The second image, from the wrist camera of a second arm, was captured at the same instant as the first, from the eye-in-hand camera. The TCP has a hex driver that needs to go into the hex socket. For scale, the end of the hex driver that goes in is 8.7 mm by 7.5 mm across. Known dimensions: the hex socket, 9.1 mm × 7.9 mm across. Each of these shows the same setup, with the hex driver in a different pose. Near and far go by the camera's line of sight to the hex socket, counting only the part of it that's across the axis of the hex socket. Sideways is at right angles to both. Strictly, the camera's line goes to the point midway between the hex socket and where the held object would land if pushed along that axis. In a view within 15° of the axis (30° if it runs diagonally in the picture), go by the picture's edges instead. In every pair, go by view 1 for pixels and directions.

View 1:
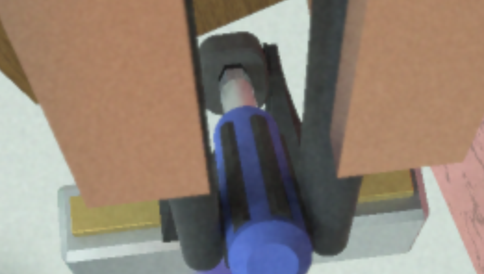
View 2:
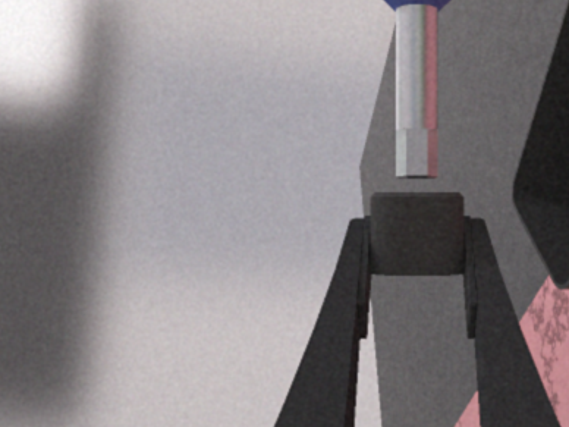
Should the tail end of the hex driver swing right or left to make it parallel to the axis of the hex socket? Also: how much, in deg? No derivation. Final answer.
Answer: 0°
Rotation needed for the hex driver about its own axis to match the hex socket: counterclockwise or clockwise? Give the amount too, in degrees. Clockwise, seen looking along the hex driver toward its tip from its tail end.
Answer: 0°
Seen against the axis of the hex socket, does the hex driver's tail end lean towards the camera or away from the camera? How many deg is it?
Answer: 0°
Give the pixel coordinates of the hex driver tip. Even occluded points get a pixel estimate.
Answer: [234, 81]

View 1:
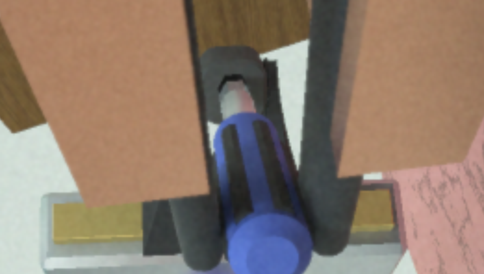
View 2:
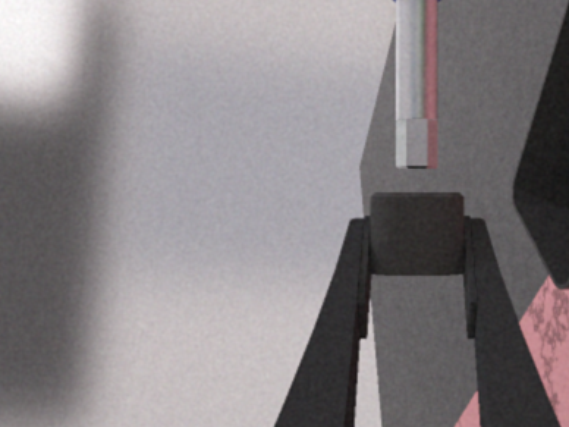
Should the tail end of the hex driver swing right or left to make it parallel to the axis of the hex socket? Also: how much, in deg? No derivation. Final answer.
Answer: 0°
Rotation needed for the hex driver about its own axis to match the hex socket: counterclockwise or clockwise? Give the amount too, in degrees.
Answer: 0°
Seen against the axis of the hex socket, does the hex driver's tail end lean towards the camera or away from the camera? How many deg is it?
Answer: 0°
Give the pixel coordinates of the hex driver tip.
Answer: [234, 93]

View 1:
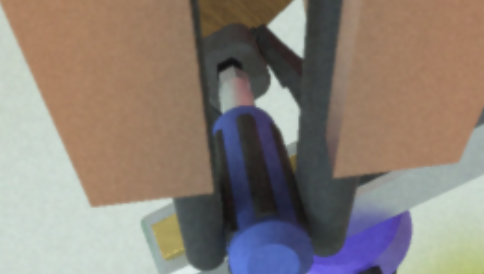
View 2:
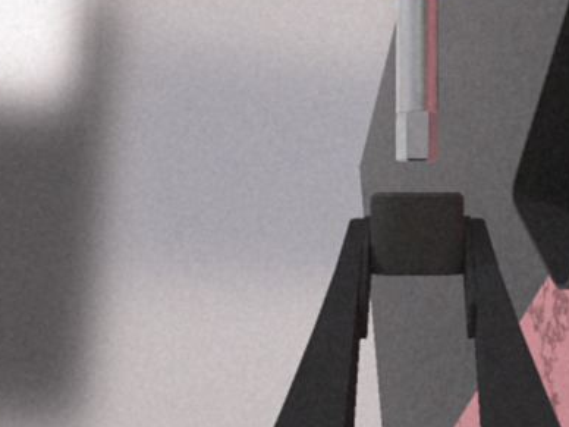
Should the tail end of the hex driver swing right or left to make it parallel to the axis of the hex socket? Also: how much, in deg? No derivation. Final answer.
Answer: 0°
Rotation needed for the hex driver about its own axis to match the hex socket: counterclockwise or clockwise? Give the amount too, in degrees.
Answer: 0°
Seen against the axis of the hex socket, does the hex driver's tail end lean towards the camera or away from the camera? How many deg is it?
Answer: 0°
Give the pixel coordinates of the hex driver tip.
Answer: [232, 80]

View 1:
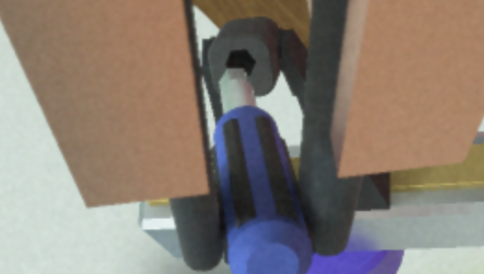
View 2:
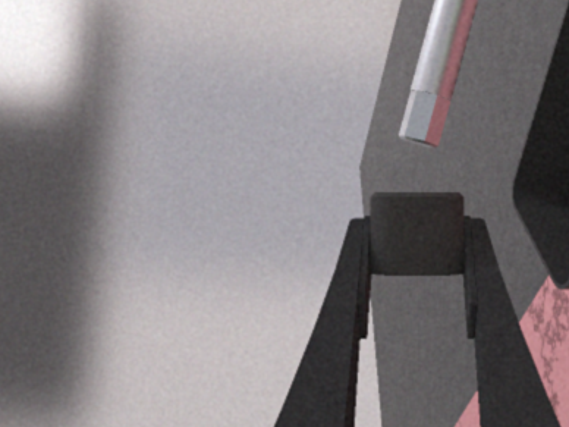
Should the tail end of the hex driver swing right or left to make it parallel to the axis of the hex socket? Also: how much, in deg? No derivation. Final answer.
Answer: 13° left
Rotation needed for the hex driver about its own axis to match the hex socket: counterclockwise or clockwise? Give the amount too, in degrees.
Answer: 12° counterclockwise
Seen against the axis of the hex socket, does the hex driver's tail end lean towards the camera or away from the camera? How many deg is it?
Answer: 9° towards
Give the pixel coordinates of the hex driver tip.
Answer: [234, 81]

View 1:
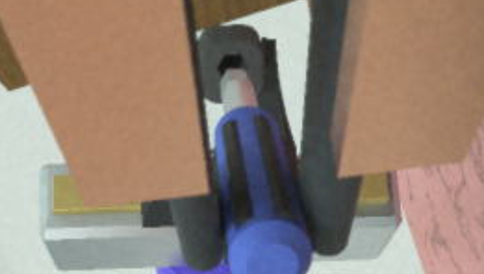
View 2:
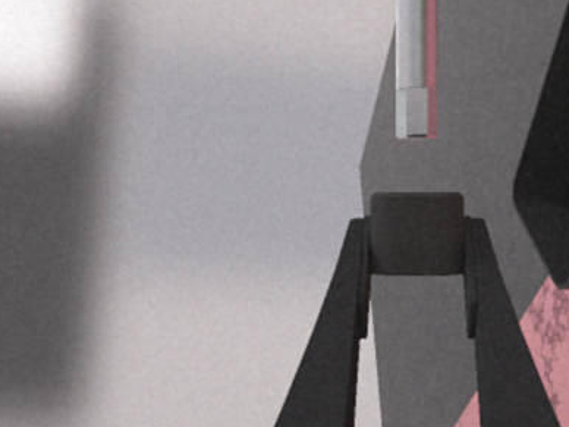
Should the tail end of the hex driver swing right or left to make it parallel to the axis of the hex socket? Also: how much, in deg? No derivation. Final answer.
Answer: 0°
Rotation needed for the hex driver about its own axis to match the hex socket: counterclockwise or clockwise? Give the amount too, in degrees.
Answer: 0°
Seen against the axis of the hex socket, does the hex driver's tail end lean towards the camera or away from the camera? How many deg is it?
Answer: 0°
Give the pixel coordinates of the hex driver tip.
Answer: [235, 81]
